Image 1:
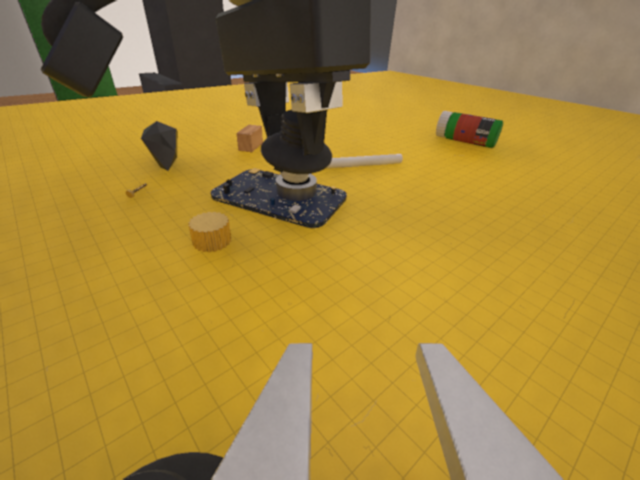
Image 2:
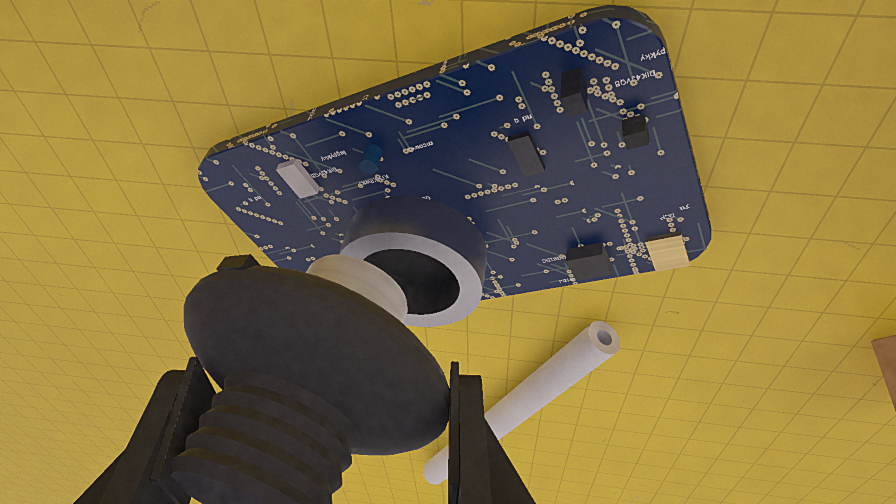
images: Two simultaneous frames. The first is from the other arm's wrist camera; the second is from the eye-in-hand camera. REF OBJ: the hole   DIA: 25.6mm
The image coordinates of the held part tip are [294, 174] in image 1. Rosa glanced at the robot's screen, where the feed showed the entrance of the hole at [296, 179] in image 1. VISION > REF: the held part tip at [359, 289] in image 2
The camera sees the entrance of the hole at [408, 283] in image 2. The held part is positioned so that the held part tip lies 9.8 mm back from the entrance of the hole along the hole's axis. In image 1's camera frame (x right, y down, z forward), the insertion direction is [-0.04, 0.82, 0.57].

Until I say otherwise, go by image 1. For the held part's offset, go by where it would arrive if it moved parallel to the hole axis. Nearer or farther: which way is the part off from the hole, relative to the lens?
Nearer
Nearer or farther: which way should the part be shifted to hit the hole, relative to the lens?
Farther
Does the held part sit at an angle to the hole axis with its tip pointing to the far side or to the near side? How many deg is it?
far side, 8 degrees
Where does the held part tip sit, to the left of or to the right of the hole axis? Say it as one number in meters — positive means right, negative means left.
-0.002
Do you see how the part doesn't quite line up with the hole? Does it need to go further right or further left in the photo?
It needs to go further right.
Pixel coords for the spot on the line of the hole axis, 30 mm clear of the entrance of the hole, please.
[296, 146]
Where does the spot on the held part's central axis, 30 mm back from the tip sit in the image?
[298, 141]
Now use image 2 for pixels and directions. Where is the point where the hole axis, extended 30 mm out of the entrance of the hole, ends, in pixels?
[380, 393]
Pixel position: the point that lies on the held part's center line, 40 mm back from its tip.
[270, 454]
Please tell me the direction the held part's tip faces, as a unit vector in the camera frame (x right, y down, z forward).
[0.32, -0.72, 0.62]
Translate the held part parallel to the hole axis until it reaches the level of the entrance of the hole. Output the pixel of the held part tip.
[369, 257]
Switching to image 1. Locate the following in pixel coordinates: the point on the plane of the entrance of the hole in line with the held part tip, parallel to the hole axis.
[294, 185]
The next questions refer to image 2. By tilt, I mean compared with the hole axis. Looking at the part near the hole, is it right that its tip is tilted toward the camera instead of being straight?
Yes
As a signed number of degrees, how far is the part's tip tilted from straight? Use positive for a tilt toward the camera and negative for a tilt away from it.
+3°
